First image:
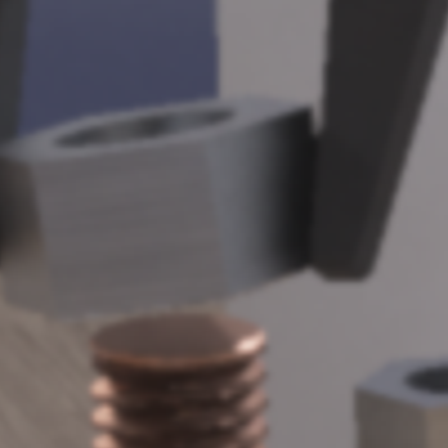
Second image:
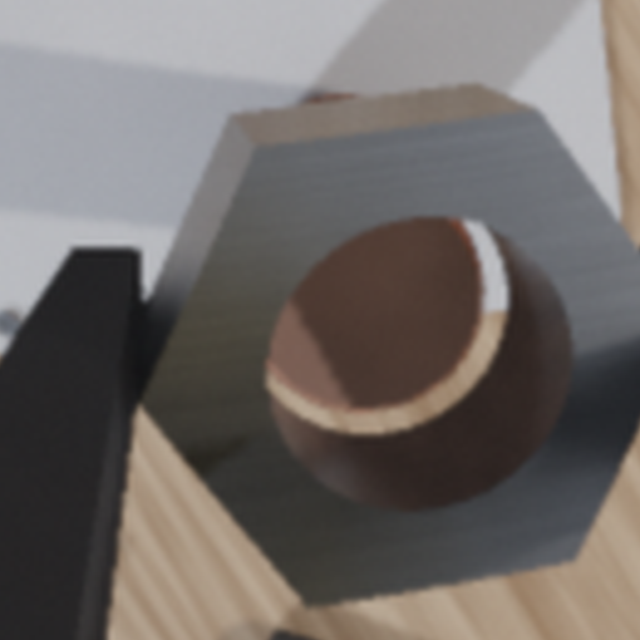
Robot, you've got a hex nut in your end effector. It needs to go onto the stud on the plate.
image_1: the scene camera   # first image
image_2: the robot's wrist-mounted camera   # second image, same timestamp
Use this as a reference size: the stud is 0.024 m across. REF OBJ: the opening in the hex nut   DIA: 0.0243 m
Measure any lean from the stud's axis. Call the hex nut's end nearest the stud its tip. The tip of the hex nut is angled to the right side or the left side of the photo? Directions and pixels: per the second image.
It is angled to the left side.
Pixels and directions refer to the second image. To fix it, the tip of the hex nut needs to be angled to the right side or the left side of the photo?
It needs to be angled to the right side.
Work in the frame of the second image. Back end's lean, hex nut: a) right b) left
a
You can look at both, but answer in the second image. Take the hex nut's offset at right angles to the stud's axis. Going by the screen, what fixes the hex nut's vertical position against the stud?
Bring it lower
